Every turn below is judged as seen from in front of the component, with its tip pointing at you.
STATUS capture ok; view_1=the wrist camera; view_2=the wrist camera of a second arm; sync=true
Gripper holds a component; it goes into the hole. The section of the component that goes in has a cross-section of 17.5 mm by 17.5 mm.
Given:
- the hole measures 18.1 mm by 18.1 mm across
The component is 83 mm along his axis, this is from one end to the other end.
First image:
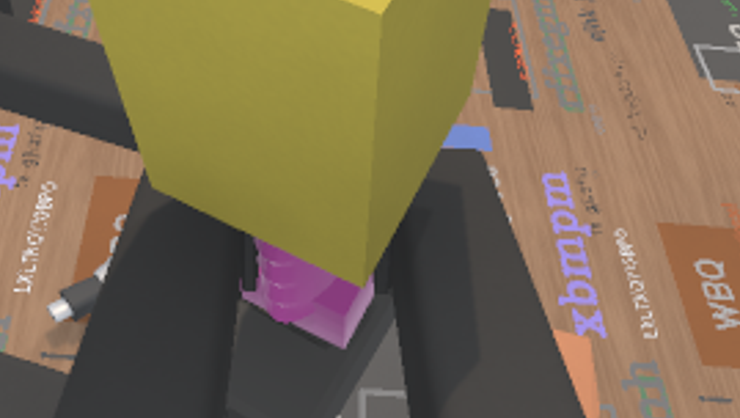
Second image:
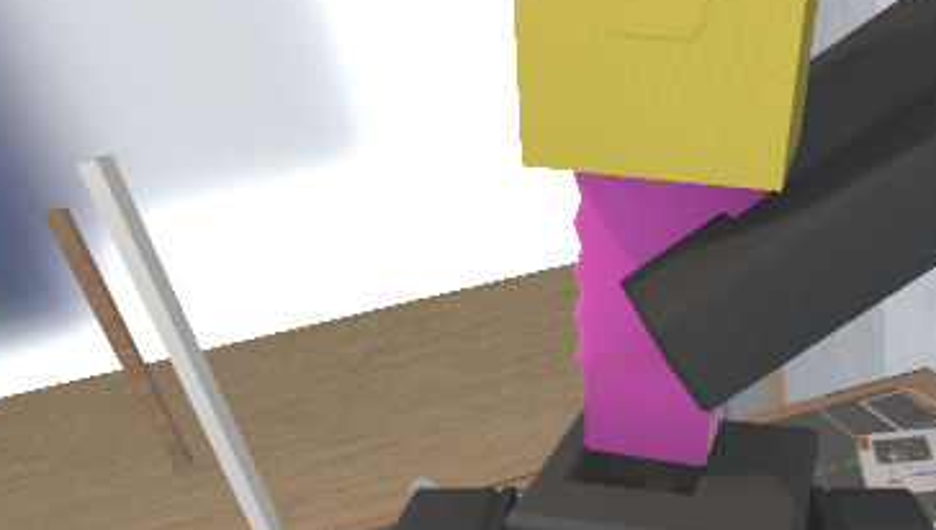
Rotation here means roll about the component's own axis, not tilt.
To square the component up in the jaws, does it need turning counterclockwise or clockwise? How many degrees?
Clockwise, 28°
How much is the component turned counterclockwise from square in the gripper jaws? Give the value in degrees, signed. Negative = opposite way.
28
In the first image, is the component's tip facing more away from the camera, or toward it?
Away
